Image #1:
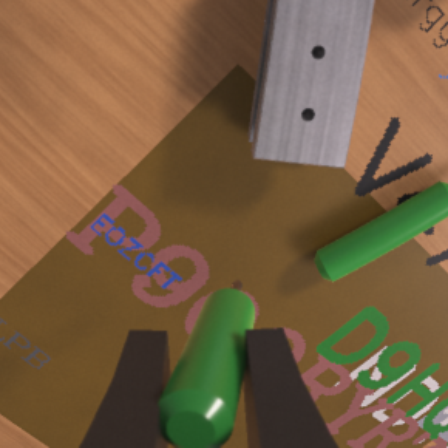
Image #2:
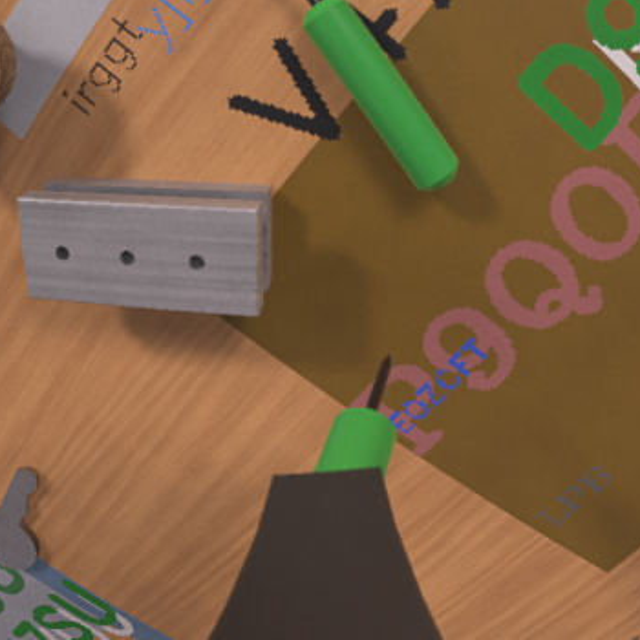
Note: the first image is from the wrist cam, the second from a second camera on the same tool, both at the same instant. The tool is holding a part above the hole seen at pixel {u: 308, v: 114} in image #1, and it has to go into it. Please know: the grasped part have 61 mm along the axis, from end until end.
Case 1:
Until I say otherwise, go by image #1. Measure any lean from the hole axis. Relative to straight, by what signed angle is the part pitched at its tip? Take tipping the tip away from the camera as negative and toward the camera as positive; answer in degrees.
-15°
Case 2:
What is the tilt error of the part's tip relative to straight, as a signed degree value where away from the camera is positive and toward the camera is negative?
+15°
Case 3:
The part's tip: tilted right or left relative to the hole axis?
Right
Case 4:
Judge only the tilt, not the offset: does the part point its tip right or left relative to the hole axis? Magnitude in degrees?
Right, 4°
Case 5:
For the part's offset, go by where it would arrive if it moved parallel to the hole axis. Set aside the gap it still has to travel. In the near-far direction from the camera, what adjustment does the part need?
Move it nearer the camera.
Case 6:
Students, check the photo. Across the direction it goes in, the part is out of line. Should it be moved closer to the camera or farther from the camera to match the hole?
Closer
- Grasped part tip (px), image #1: [238, 280]
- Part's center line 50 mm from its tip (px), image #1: [204, 390]
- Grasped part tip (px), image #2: [389, 354]
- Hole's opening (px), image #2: [196, 262]
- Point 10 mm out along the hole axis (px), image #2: [183, 282]
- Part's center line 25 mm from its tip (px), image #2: [356, 455]
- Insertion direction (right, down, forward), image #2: [0.05, -0.27, 0.96]
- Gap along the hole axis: 11.7 mm
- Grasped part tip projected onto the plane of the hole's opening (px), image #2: [387, 324]
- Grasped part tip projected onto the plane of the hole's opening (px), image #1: [236, 254]
